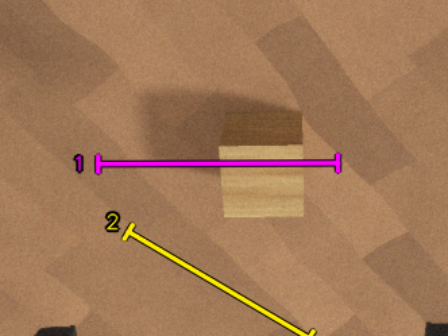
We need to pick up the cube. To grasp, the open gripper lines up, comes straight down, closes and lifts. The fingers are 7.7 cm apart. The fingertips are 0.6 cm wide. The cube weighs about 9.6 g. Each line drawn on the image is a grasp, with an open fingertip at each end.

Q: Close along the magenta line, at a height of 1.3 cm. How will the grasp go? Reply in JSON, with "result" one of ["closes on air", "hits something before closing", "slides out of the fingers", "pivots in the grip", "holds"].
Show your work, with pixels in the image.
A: Open fingertips: (98, 164) and (338, 163)
Way in: clear.
The fingers overlap it by 1.2 cm from their tips.
Width at the pads: 2.4 cm
Once gripped, the pads press on it head-on.
Weight: about 9.6 g
Center of mass: (264, 163), 0.0 cm horizontally from the middle of where it's gripped
The pads can hold that.
Answer: {"result": "holds"}
